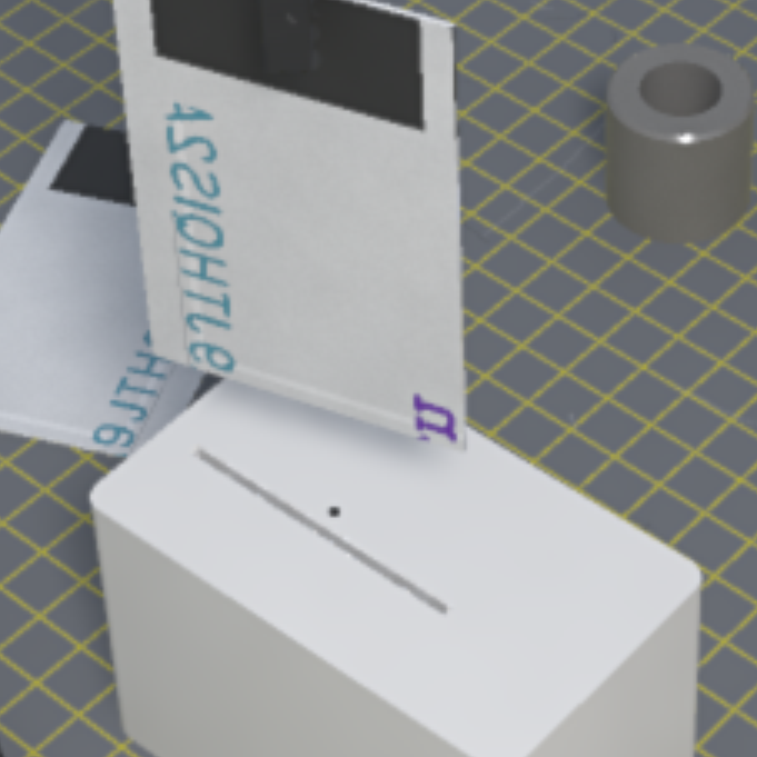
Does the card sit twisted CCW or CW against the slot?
It sits twisted 16° CCW.
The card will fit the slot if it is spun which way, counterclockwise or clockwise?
clockwise
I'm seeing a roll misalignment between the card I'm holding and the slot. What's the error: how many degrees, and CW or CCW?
16° CCW
